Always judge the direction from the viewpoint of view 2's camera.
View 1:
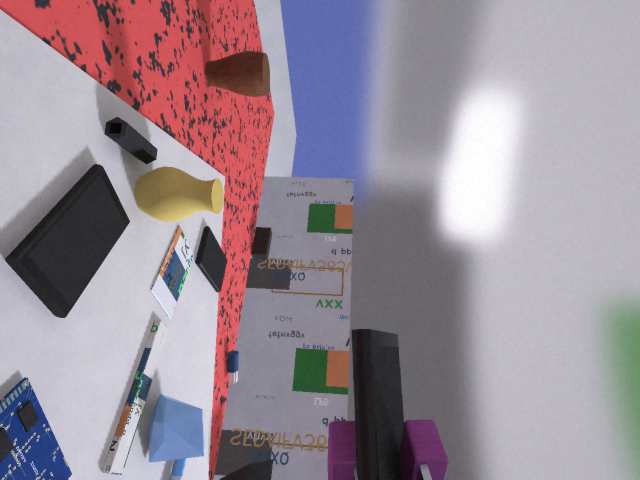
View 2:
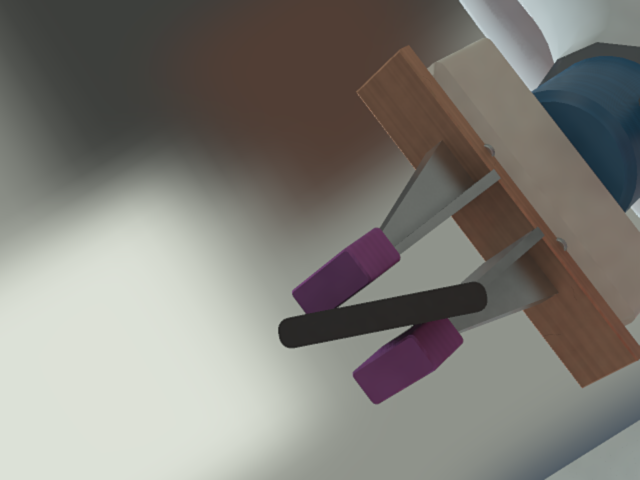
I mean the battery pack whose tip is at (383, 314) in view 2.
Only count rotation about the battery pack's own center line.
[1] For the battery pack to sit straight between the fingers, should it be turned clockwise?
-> No
